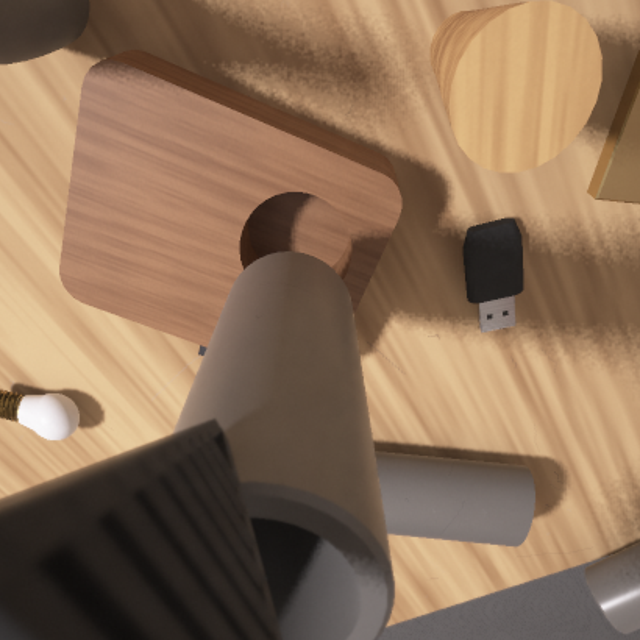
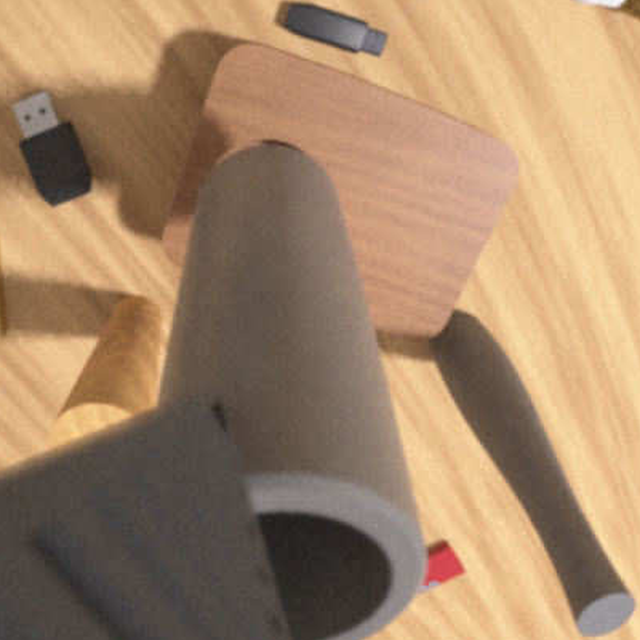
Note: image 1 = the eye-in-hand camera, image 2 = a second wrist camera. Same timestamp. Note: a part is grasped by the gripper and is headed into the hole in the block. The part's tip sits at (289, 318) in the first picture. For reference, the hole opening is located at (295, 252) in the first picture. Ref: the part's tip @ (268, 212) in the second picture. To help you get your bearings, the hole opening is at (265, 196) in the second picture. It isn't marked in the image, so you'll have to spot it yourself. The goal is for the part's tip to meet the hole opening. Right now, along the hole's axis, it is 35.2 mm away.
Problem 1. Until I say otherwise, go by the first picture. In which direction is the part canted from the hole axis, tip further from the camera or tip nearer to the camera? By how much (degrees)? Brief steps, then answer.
Tip at (289, 318)
50 mm back along its center line: (279, 399)
If it were straight, that would be at (273, 422)
The difference has a component of 23.6 px nearer to the camera
At about 4.15 px/mm, that's 23.6 / 4.15 = 5.7 mm
Its back end leans asin(5.7 / 50) = 7° that way, so its tip points further from the camera
So: further, 7°

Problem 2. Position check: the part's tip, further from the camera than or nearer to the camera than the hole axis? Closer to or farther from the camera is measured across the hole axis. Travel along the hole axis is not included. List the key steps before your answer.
The first picture: tip at (289, 318), hole at (295, 252)
The second picture: tip at (268, 212), hole at (265, 196)
Let g be the gap along the axis, d the offset away from the first picture's camera, and s the offset to the right in the first picture
s ≈ 1.1 mm
In the first picture it looks 16.5 mm out along the axis: 0.33 g + 0.94 d - 0.01 s = 16.5
In the second picture it looks 3.8 mm out along the axis: 0.25 g - 0.94 d - 0.24 s = 3.8
Solving: g = 35.5 mm, d = 5.1 mm
So: further
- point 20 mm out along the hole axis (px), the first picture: (291, 277)
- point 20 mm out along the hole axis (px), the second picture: (267, 215)
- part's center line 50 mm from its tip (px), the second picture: (271, 319)
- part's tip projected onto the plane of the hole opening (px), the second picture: (263, 179)
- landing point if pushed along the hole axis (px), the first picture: (296, 268)
